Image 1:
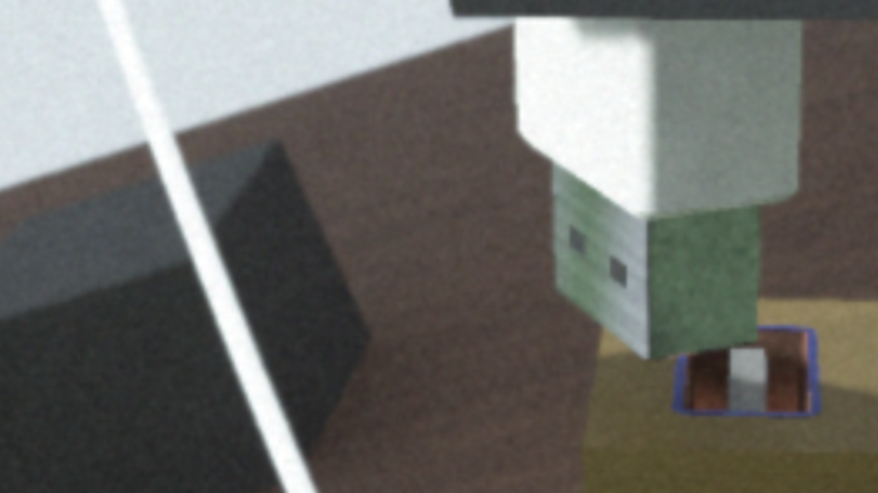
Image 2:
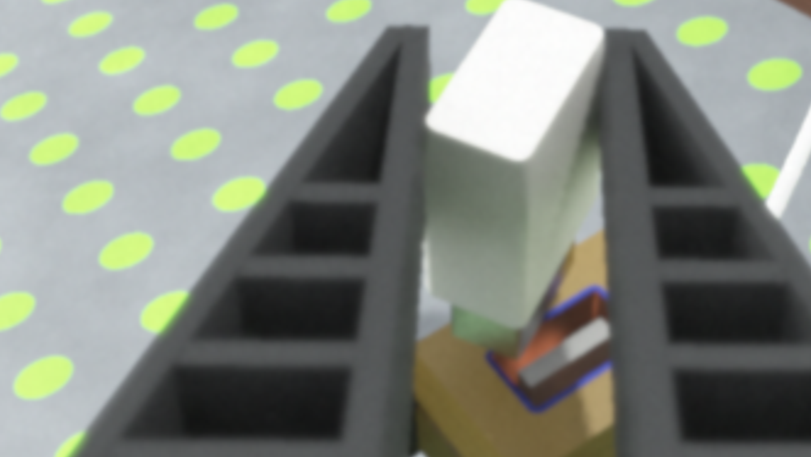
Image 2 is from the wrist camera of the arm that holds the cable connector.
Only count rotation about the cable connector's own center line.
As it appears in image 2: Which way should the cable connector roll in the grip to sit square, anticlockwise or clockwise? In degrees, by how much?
25° anticlockwise
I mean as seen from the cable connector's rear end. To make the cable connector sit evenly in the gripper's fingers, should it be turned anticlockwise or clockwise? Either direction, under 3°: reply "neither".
anticlockwise
